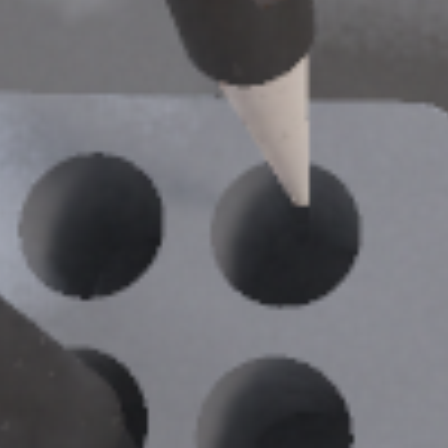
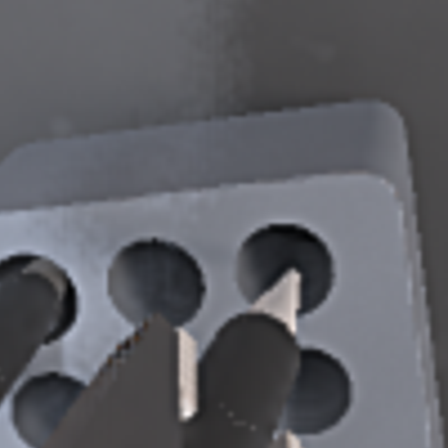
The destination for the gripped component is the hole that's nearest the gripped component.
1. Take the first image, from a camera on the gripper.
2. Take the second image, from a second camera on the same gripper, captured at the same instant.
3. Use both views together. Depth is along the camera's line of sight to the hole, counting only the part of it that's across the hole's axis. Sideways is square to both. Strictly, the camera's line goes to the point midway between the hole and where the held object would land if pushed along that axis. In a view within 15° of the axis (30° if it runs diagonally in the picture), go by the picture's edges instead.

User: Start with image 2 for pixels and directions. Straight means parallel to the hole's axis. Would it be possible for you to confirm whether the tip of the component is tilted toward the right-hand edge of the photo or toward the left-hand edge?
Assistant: It is tilted toward the right-hand edge.
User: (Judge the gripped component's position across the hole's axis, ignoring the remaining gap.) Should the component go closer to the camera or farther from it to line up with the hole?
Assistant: Farther
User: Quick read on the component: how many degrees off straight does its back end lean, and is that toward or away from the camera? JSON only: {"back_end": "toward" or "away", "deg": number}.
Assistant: {"back_end": "toward", "deg": 5}
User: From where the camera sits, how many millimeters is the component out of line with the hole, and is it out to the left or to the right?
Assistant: 1.3 mm, to the right
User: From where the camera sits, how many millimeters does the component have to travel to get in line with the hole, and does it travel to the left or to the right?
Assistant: 1.3 mm, to the left
